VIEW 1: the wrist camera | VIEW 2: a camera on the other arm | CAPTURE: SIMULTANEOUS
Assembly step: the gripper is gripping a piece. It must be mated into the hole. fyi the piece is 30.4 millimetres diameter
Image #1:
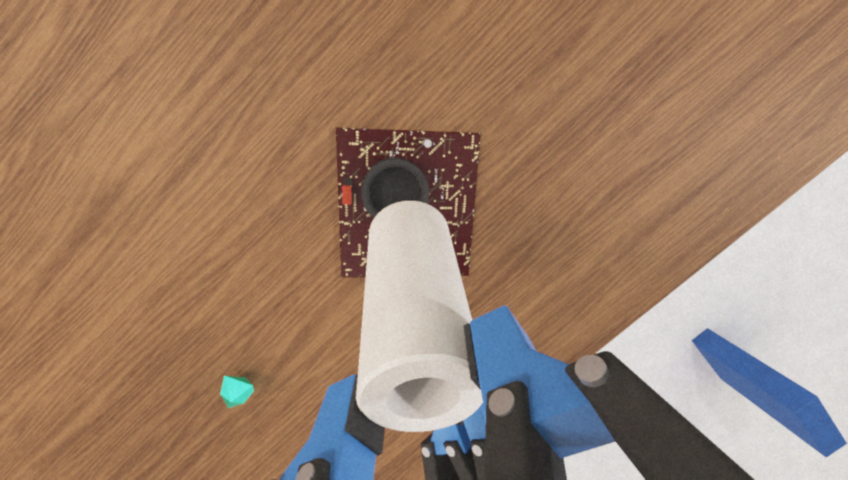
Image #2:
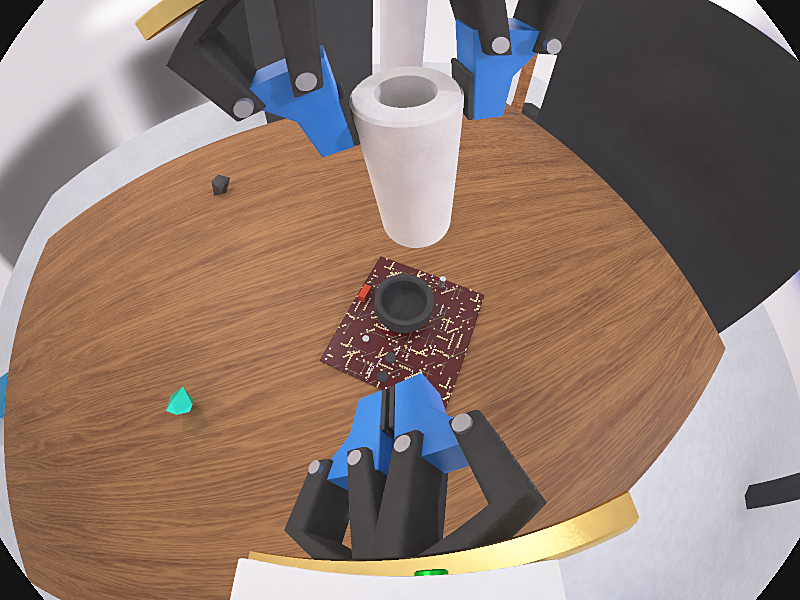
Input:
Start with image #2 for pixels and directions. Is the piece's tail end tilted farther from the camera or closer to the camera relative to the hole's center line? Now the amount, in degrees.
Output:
15.7° closer
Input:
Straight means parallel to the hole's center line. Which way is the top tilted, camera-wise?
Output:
Toward the camera.
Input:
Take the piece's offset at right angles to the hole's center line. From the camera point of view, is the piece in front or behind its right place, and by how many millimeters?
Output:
In front, 3 mm
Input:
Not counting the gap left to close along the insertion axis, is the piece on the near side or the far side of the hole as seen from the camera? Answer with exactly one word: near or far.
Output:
near
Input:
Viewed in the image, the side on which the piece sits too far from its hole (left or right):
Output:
Right
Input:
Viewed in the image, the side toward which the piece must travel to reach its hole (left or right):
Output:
Left
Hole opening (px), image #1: (395, 193)
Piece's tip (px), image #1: (409, 235)
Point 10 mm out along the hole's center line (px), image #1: (396, 197)
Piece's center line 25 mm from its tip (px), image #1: (412, 279)
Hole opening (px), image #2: (404, 298)
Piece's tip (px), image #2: (416, 217)
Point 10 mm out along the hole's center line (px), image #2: (405, 290)
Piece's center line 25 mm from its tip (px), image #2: (413, 183)
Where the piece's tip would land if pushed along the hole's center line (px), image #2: (405, 301)
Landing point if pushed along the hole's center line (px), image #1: (399, 197)
